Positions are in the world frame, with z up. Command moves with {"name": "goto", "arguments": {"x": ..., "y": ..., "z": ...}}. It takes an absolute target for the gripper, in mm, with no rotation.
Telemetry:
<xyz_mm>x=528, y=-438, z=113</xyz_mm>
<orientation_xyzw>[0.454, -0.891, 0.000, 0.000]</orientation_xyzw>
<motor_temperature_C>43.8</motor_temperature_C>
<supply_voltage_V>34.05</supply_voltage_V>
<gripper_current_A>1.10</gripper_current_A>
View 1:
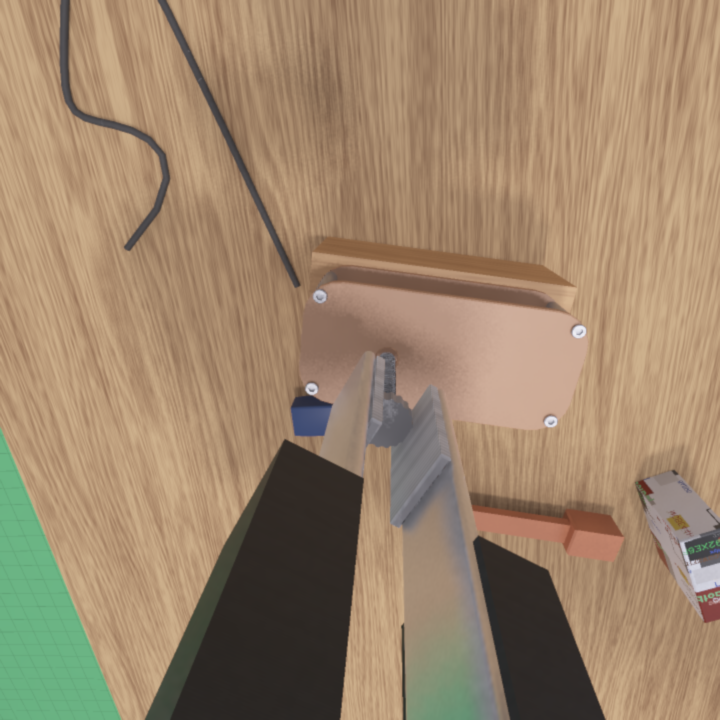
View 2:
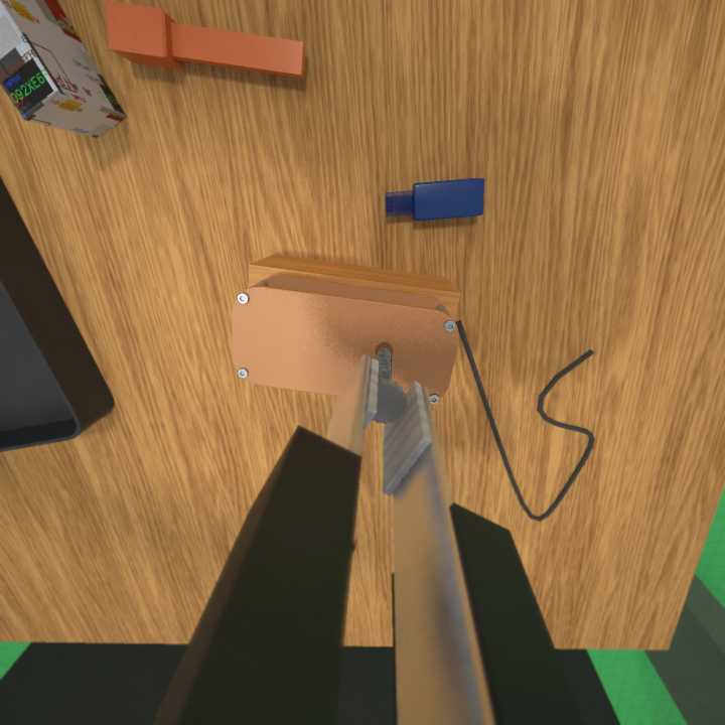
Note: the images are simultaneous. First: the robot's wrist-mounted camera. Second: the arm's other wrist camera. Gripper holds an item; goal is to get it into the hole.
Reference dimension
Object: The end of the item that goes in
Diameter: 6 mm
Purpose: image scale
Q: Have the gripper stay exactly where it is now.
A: {"name": "goto", "arguments": {"x": 528, "y": -438, "z": 113}}
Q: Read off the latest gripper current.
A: 1.10 A
